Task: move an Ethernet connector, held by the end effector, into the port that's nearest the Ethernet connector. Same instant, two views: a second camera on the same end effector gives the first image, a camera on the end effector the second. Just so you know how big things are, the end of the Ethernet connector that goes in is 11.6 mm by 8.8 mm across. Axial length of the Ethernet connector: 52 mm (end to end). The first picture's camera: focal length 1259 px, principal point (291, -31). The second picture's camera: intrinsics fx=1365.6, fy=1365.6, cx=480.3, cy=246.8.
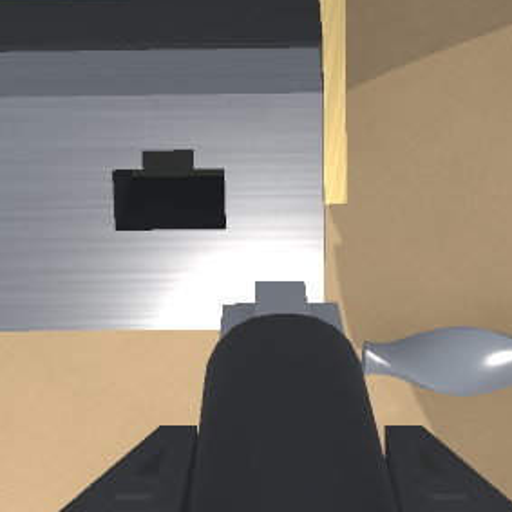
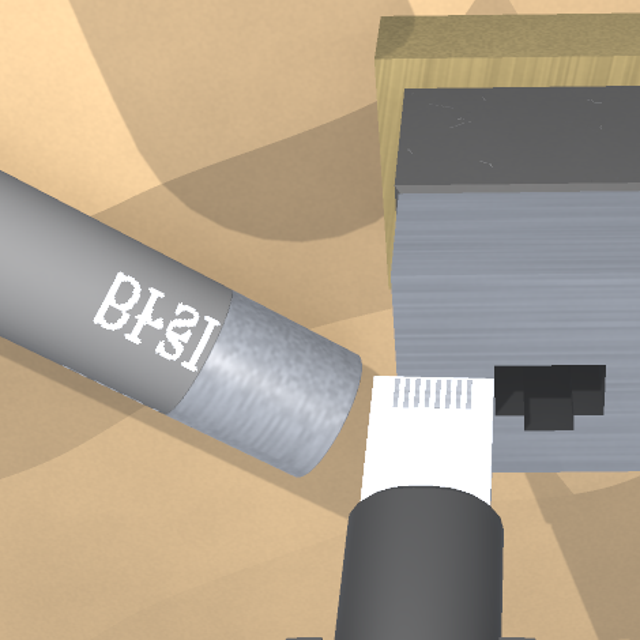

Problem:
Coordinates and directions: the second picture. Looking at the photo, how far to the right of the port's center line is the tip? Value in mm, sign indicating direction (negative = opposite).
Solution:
-12

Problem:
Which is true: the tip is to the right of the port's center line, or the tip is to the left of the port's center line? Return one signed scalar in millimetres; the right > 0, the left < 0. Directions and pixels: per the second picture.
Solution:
-12

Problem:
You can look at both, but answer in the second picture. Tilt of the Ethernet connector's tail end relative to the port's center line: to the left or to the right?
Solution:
left

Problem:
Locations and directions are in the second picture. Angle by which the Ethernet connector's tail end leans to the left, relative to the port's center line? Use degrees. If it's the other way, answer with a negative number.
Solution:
2

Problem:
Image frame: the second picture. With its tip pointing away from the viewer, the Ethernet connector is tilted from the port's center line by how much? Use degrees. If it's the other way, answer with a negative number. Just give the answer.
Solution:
-12

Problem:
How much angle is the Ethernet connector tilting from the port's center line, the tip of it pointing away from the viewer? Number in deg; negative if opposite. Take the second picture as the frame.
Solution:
-12

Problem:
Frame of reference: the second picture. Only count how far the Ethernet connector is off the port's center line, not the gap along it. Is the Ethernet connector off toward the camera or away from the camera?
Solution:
toward the camera

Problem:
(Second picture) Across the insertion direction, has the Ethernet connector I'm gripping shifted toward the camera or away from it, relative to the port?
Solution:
It has shifted toward the camera.

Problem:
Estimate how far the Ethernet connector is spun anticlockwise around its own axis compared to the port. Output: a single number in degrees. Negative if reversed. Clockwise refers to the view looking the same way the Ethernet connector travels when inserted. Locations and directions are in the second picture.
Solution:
-1

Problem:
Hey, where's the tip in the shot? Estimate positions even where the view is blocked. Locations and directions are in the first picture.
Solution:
(280, 334)

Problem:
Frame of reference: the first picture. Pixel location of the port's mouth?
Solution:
(169, 199)

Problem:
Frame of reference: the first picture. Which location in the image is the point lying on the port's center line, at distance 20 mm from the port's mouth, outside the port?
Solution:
(149, 287)

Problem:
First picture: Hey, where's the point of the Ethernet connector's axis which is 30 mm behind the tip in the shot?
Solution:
(288, 458)

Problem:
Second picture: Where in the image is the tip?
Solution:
(434, 396)

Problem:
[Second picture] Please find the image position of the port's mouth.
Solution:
(549, 390)

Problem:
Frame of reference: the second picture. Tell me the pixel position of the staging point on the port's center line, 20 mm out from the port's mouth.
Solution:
(558, 521)

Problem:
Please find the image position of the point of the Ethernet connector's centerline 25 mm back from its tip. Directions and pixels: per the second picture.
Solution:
(419, 626)

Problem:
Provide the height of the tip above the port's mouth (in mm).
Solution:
12 mm

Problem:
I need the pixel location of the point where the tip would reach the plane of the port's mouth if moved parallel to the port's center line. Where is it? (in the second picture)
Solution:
(438, 323)

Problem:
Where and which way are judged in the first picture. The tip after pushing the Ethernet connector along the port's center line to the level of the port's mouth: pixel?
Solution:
(281, 277)

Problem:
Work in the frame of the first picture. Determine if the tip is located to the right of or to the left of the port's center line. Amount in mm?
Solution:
right, 13 mm
